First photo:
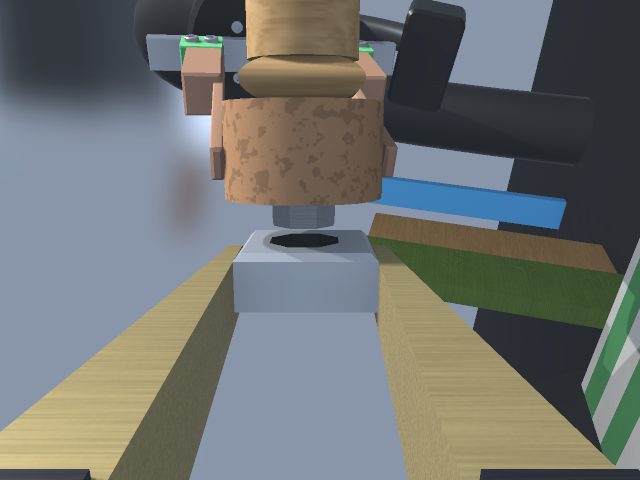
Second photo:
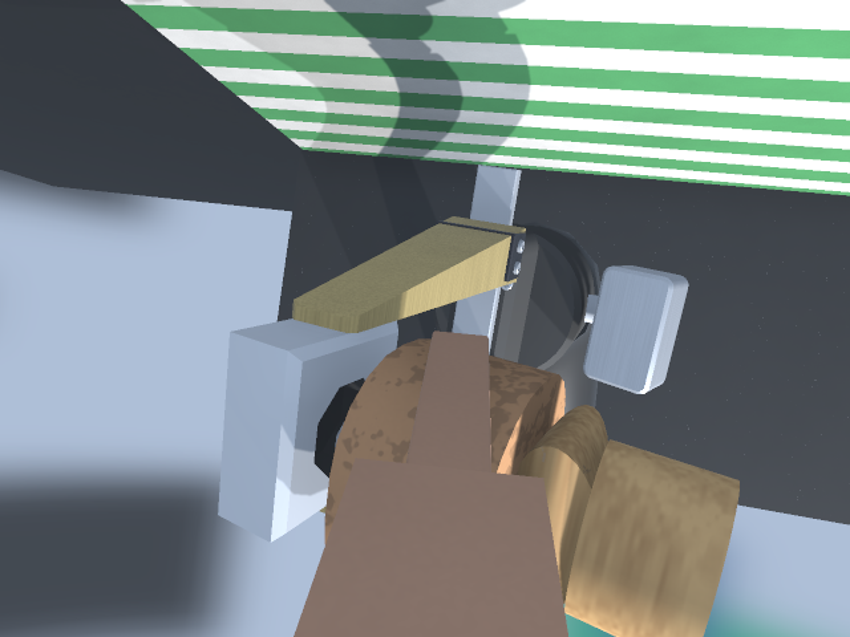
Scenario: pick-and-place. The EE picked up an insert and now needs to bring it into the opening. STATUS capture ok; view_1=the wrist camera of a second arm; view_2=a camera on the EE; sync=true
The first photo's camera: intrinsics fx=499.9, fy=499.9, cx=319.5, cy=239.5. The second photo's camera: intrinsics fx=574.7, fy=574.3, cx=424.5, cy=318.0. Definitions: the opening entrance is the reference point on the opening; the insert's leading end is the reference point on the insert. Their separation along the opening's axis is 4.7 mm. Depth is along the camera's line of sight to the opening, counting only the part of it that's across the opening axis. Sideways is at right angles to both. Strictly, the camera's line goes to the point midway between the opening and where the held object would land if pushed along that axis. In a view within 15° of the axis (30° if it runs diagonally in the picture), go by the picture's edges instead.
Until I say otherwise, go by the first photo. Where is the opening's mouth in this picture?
(304, 240)
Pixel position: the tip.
(304, 223)
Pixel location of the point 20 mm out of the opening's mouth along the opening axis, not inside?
(304, 173)
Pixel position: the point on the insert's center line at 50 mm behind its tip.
(303, 48)
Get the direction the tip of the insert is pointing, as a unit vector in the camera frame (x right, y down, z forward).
[0.00, 0.98, 0.20]
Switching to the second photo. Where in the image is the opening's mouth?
(346, 427)
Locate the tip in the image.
(360, 437)
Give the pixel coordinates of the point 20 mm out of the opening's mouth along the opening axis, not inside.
(429, 459)
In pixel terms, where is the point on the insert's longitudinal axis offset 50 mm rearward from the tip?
(606, 533)
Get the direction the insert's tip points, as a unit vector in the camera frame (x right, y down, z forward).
[-0.87, -0.23, 0.44]
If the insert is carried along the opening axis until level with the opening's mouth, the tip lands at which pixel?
(341, 430)
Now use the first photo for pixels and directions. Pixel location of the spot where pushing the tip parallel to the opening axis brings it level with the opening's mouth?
(304, 238)
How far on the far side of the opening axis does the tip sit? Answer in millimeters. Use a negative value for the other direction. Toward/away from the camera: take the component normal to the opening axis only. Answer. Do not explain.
2
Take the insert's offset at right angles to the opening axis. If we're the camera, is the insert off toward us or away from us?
away from us
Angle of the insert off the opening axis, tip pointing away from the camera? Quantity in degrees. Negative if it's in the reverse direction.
0
